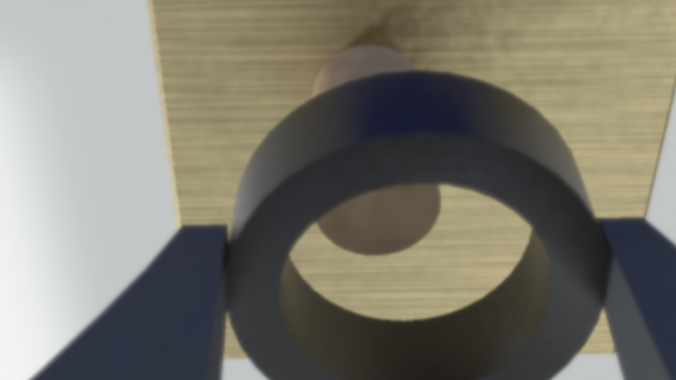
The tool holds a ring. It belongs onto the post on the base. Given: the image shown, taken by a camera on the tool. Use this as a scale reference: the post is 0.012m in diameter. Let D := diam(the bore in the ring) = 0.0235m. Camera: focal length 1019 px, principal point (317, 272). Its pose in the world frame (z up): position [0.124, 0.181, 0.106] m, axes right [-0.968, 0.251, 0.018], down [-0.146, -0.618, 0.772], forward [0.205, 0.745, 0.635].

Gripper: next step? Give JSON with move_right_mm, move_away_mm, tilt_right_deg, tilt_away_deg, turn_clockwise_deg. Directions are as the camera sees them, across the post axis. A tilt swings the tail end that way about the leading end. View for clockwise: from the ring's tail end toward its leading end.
{"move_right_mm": -2.7, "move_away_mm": -2.4, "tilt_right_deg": 0, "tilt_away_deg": 1, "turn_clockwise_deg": 0}

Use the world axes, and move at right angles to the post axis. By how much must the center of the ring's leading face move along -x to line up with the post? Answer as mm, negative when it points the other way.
-2.8

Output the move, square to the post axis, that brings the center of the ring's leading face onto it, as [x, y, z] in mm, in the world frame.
[2.8, -0.7, -2.1]

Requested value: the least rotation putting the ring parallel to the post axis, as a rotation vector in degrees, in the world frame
[-1, 0, 0]

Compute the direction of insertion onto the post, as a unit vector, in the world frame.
[0.25, 0.97, 0.00]

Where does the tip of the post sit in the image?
(376, 205)

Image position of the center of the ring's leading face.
(407, 226)

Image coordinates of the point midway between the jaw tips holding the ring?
(410, 238)

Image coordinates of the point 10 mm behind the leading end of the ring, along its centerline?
(414, 293)

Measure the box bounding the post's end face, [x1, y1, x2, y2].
[313, 151, 440, 255]

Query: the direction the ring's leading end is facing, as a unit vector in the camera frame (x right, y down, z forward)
[0.01, -0.62, 0.78]

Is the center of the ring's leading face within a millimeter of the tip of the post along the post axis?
yes

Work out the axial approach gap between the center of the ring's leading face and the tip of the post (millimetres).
0.4

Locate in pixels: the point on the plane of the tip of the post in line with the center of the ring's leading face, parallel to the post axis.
(407, 223)

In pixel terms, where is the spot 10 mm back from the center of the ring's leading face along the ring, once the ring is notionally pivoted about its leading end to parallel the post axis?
(415, 295)
